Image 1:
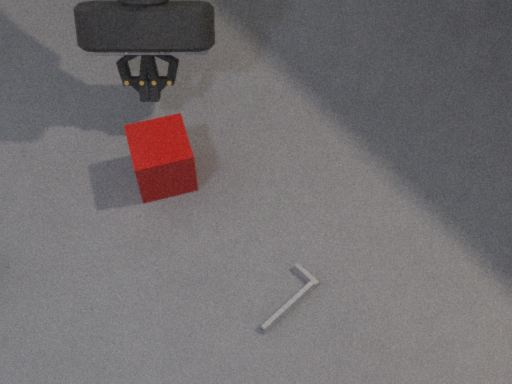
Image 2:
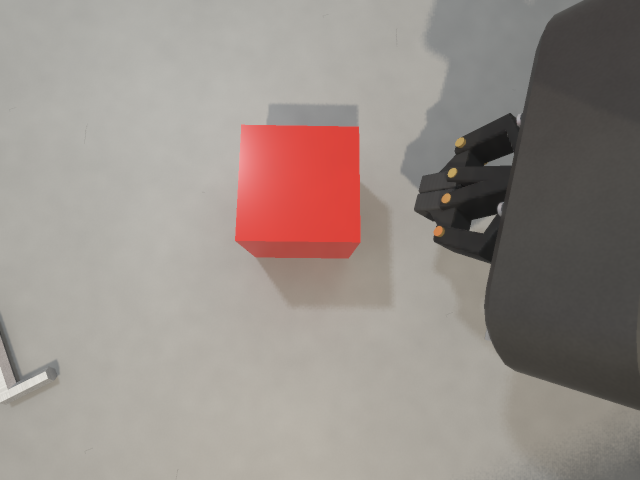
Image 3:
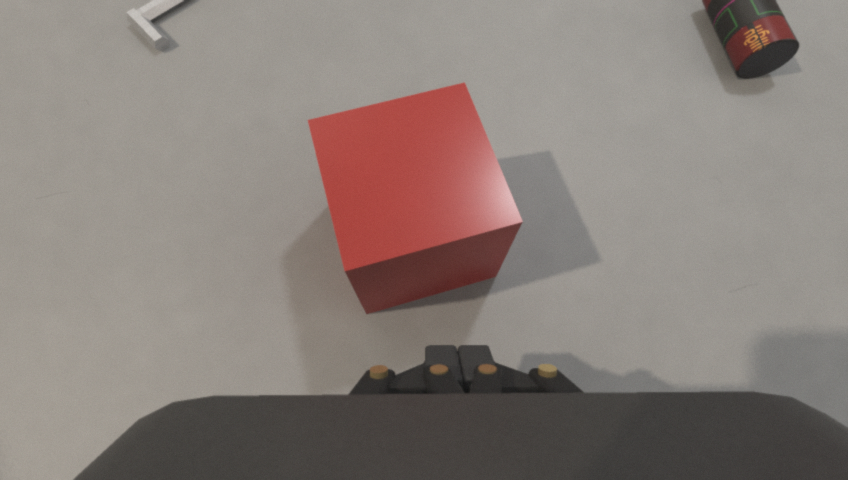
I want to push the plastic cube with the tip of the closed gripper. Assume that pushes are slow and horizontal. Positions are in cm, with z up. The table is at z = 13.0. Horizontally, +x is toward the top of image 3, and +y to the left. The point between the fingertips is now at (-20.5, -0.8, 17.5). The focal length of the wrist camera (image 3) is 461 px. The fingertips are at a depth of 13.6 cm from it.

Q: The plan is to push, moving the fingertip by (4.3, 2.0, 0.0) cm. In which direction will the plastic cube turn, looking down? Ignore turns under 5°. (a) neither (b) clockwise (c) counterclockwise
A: b

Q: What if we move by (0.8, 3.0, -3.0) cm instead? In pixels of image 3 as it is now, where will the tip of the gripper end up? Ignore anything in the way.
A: (368, 355)

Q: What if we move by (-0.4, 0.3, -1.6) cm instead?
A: (445, 386)

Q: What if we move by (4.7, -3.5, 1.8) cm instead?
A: (575, 198)
